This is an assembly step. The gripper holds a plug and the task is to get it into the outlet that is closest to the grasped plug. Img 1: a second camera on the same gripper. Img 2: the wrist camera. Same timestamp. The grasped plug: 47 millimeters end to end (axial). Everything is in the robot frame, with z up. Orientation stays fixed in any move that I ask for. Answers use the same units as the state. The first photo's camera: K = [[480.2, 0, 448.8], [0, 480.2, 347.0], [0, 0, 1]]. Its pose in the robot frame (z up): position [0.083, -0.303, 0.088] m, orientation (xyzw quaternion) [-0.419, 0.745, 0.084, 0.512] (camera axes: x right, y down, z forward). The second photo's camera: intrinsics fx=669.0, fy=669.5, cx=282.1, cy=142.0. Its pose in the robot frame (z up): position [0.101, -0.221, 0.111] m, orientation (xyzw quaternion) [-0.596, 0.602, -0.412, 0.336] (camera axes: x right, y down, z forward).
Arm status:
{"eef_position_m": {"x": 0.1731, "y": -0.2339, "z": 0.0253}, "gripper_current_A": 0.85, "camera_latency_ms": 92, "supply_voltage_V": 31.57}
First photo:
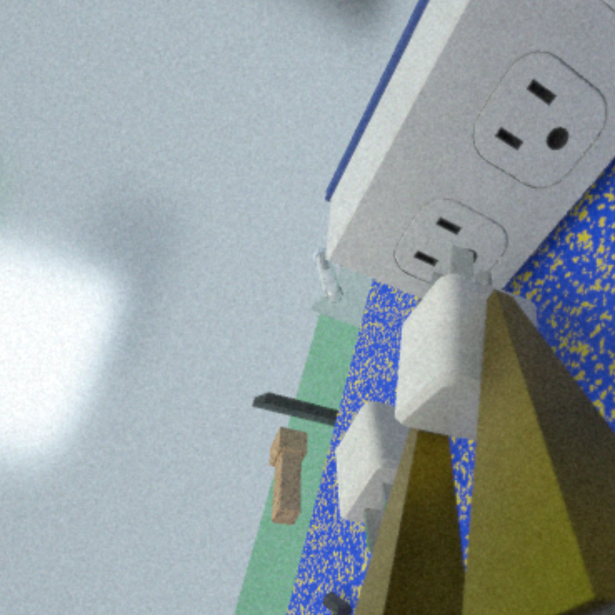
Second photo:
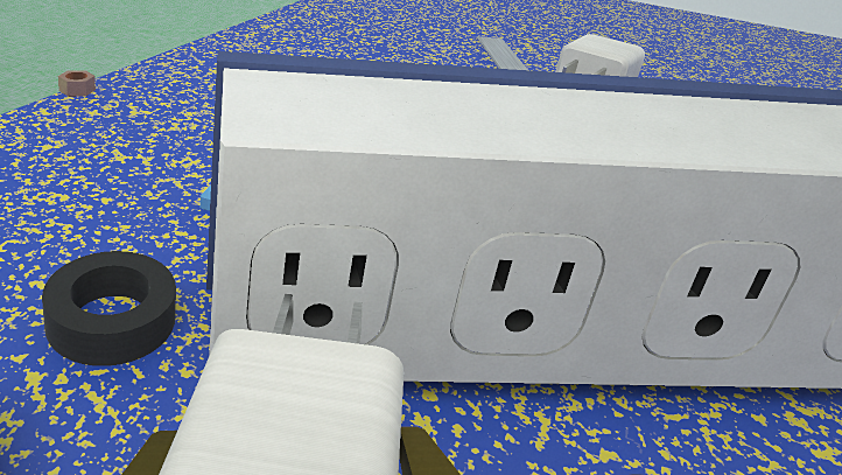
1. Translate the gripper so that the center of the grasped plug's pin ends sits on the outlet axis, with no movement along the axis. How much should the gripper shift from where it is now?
{"x": 0.0000, "y": 0.0000, "z": 0.0043}
